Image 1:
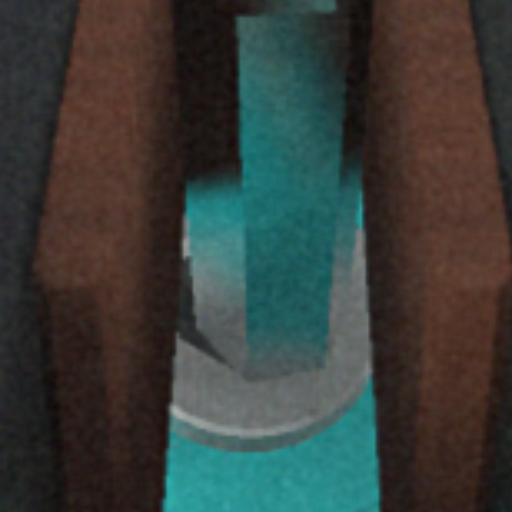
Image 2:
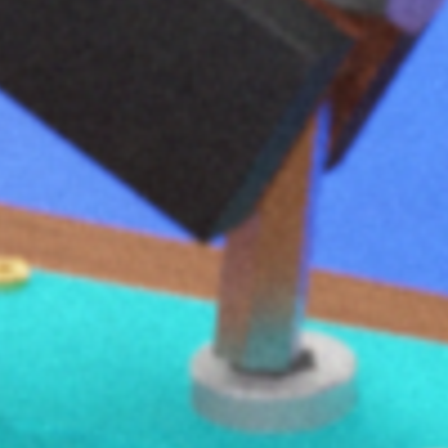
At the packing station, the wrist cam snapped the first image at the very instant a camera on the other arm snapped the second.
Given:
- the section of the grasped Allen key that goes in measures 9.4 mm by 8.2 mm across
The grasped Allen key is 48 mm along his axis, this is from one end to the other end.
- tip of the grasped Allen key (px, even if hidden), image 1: x=273, y=318
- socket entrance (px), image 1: x=250, y=300
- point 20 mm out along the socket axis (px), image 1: x=268, y=173
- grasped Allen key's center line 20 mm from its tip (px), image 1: x=274, y=154
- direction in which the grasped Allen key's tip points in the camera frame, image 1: [0.03, 0.60, 0.80]
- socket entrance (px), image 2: x=273, y=360
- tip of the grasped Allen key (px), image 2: x=255, y=357
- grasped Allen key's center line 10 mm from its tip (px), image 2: x=265, y=267
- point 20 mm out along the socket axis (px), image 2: x=270, y=175
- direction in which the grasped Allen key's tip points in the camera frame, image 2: [-0.13, 0.90, 0.42]
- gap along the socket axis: 0.06 cm
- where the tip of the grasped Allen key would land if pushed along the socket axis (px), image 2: x=255, y=363
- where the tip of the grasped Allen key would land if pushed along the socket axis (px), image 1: x=273, y=321
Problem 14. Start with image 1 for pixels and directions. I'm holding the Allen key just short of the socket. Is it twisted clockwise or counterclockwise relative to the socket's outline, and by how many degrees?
Clockwise, 18 degrees.
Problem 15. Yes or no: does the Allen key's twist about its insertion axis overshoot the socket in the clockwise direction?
Yes
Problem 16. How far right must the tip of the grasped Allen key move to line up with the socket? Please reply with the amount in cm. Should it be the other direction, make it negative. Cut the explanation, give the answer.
-0.16
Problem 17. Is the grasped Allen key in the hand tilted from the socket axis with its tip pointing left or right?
right
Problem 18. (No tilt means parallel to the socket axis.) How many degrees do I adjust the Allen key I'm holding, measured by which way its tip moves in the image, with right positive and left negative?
-4°
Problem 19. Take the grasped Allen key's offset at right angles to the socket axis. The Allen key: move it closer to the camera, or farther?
Farther
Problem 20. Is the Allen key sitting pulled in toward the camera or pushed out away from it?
Pulled in toward the camera, 1.1 mm.
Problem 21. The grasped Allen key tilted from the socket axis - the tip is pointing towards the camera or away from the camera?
towards
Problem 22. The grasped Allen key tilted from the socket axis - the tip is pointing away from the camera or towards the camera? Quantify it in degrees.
6 degrees towards
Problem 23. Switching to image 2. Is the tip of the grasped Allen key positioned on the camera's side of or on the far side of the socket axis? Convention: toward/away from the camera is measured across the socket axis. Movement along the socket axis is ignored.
camera's side
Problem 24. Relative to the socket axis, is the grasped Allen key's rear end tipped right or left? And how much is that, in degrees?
7 degrees right
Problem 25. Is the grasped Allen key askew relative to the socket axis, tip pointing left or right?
left
